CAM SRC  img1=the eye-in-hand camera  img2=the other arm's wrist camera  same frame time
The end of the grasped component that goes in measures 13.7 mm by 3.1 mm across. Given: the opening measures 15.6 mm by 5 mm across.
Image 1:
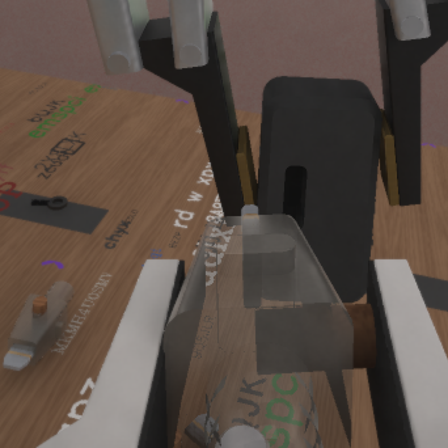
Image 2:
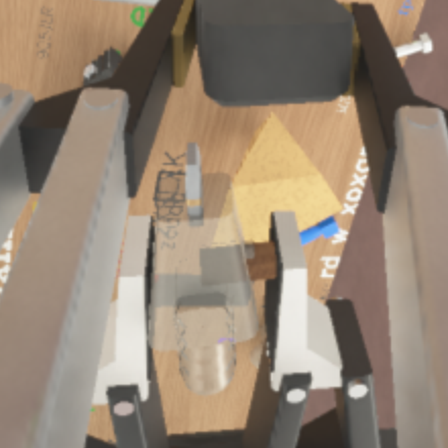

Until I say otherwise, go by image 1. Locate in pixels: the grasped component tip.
(249, 227)

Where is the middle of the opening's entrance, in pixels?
(294, 198)

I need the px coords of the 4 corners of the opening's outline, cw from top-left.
(285, 165), (307, 166), (303, 230), (281, 229)

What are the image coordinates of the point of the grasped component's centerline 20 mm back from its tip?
(253, 297)

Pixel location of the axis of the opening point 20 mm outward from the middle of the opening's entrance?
(300, 250)

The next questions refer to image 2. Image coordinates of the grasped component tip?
(191, 153)

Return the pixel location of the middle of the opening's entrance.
(236, 63)

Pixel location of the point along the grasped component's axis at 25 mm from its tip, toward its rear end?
(199, 250)

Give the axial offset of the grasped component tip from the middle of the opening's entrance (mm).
19

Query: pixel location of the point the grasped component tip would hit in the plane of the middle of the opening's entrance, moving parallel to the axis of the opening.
(190, 72)

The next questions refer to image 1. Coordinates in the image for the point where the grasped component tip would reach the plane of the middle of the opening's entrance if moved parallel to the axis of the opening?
(251, 181)

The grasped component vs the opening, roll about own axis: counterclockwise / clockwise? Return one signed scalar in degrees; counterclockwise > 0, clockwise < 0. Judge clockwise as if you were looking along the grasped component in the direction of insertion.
3

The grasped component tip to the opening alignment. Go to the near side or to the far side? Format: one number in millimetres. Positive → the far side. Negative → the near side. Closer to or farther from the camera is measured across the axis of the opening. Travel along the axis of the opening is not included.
5

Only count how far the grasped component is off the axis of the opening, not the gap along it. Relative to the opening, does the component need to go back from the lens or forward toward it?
Back from the lens, 5 mm.

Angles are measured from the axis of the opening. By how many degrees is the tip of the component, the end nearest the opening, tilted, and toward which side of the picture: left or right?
3° to the left

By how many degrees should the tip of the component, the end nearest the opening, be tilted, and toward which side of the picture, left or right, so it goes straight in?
3° to the right

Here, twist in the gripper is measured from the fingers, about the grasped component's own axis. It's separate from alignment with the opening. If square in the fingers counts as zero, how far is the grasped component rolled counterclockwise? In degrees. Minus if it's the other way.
0

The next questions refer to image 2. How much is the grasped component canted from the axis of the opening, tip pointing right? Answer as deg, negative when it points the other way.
-3

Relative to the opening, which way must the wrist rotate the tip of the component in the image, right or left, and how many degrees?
Right, 3 degrees

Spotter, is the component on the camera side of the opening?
Yes

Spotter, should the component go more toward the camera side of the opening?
No
